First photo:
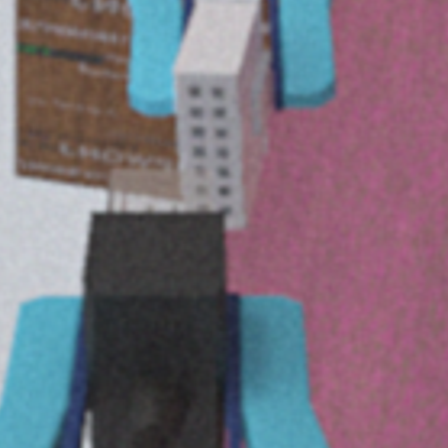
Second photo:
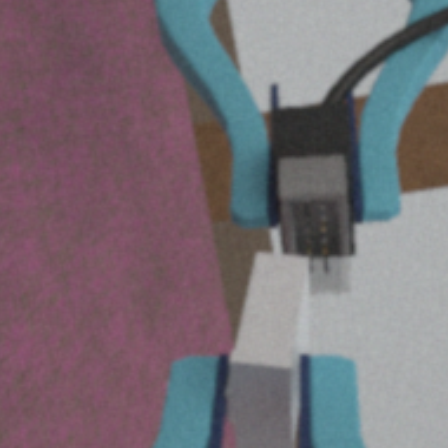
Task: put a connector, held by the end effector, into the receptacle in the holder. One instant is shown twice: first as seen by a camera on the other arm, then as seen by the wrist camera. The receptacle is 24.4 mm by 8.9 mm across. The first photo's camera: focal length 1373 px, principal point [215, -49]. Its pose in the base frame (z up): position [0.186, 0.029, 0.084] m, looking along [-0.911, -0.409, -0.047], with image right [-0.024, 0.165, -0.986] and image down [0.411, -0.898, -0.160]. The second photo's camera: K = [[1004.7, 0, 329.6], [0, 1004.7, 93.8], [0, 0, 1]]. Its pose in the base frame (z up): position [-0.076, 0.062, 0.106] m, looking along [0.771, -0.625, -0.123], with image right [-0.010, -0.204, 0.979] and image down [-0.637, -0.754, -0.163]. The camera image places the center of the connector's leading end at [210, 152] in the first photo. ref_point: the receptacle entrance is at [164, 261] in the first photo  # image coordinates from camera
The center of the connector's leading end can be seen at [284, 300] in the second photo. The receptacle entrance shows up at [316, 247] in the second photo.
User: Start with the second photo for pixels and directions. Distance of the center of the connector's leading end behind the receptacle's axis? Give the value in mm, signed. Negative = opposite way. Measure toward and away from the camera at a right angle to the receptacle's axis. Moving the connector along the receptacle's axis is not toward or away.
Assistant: -4.8
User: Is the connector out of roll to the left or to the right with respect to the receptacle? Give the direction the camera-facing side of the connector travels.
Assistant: Right
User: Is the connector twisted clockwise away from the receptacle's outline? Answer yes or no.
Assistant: Yes
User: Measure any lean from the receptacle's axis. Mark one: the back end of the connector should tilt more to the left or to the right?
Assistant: right
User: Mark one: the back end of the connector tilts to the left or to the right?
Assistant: left
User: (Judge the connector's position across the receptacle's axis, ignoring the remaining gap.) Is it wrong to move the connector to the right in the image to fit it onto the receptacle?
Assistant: No
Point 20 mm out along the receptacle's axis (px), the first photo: [169, 169]
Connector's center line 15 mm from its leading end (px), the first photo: [226, 94]
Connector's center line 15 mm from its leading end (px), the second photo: [269, 376]
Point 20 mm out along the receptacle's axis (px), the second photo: [319, 336]
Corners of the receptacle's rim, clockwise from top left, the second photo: [288, 202], [338, 199], [342, 289], [296, 291]
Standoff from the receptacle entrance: 16.2 mm
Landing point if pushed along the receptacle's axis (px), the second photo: [284, 229]
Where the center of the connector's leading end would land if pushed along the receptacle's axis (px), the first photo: [210, 226]
